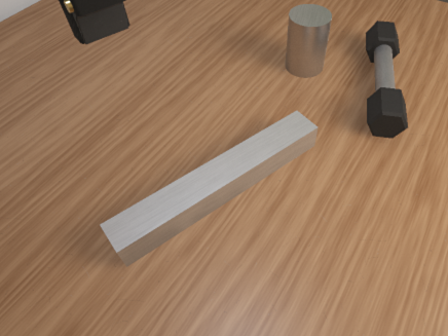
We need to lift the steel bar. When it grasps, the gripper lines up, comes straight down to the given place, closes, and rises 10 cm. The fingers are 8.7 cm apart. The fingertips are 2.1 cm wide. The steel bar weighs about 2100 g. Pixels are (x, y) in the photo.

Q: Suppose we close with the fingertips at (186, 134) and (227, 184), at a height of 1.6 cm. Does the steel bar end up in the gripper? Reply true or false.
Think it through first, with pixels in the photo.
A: Way in: a finger hits the steel bar at (240, 175).
Answer: false
